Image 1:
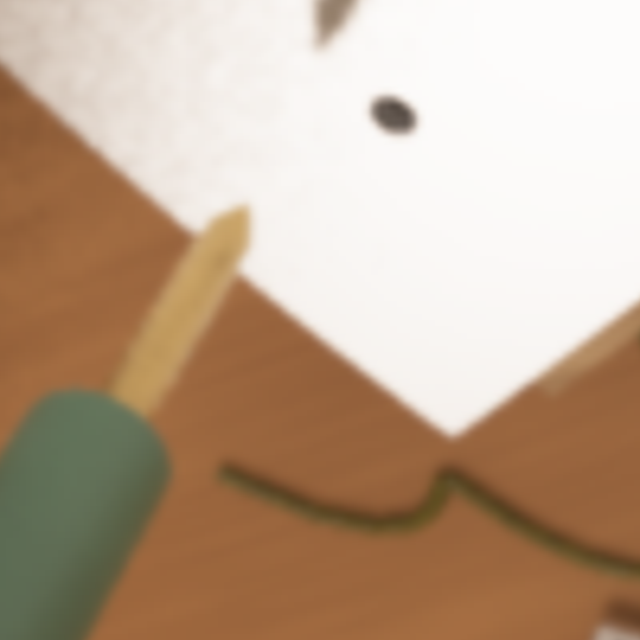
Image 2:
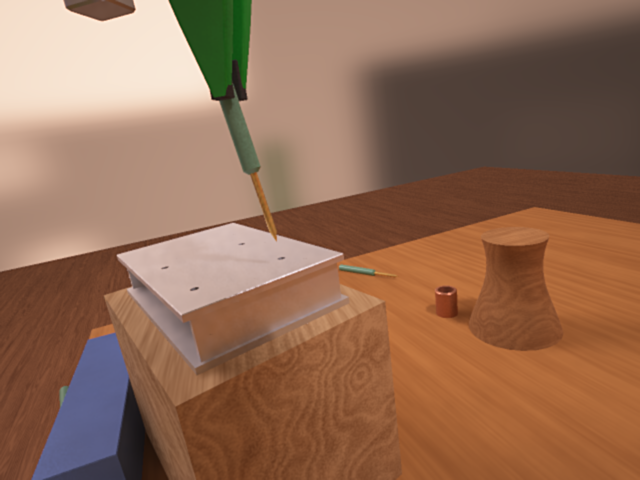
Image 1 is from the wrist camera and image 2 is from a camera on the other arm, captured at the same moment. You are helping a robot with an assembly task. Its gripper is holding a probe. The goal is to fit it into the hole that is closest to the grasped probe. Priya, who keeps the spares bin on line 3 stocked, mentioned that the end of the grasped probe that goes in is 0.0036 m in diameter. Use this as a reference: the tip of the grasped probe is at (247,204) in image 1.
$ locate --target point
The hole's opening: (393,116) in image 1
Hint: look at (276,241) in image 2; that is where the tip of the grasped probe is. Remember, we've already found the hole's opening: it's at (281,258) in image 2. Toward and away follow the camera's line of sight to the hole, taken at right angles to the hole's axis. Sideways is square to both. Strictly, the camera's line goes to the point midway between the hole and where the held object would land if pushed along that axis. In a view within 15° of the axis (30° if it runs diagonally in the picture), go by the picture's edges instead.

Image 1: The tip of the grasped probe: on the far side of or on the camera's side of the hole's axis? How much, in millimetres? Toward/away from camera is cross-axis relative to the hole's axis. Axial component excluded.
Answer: 5.0 mm to the far side
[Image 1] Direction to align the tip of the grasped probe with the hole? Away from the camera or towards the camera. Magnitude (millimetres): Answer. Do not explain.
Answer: 5.0 mm towards
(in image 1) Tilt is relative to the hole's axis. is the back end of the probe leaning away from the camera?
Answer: no
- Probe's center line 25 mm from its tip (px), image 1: (153,359)
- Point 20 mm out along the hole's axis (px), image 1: (314,268)
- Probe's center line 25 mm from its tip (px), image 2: (260,194)
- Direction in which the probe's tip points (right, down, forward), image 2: [0.31, 0.94, 0.14]
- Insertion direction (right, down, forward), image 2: [0.13, 0.95, 0.28]
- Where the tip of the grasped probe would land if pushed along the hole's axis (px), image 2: (280,263)
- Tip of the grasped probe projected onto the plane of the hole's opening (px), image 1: (297,118)
